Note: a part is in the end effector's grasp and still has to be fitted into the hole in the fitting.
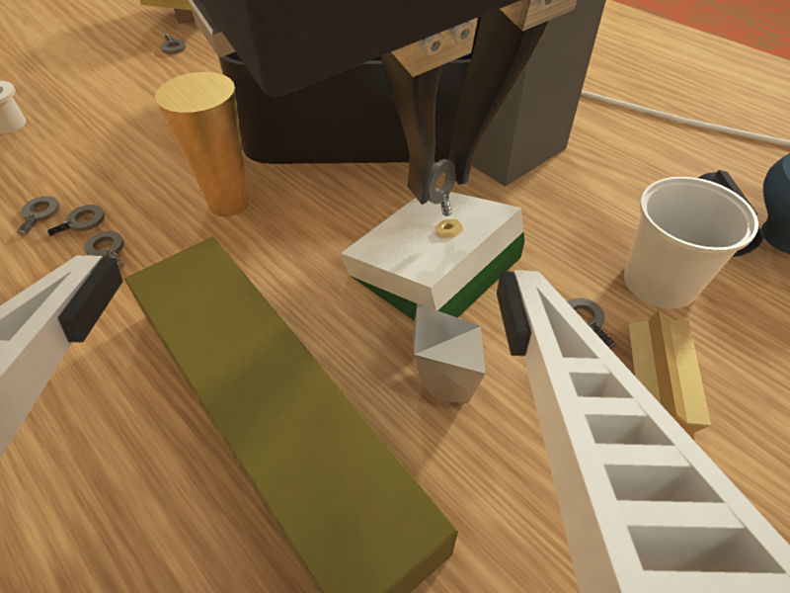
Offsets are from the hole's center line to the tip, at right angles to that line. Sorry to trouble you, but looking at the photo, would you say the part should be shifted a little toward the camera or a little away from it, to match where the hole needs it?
away
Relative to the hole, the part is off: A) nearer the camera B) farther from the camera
A
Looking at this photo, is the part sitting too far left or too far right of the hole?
It's sitting too far right.
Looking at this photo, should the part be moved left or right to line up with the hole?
It should be moved left.
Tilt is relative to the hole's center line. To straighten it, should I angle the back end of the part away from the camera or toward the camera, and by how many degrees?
Away from the camera, 17 degrees
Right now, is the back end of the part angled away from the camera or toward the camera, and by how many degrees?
Toward the camera, 17 degrees
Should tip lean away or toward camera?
toward
